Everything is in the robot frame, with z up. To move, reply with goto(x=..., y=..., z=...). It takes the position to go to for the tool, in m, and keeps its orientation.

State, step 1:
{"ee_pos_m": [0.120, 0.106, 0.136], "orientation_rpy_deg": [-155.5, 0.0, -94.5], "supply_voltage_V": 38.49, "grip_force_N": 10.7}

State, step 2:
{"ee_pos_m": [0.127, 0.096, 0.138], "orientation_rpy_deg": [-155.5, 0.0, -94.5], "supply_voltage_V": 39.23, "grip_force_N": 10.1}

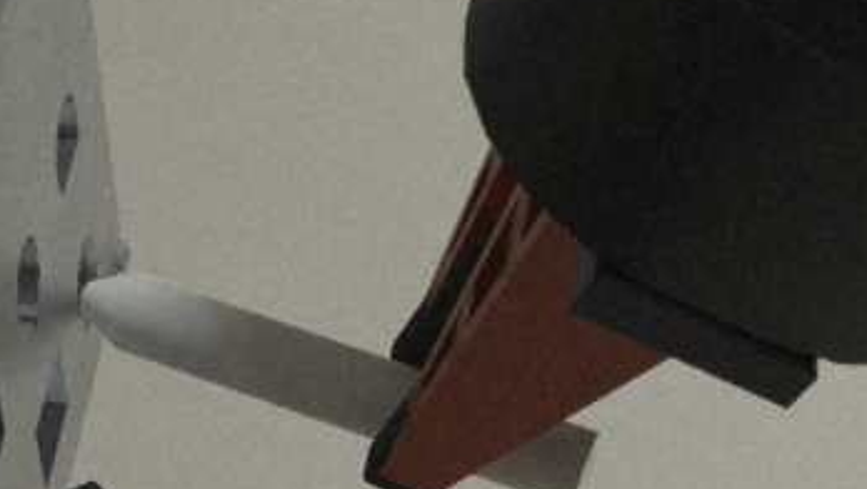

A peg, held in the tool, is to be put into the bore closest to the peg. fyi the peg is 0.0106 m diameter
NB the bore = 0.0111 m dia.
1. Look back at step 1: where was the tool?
[0.120, 0.106, 0.136]
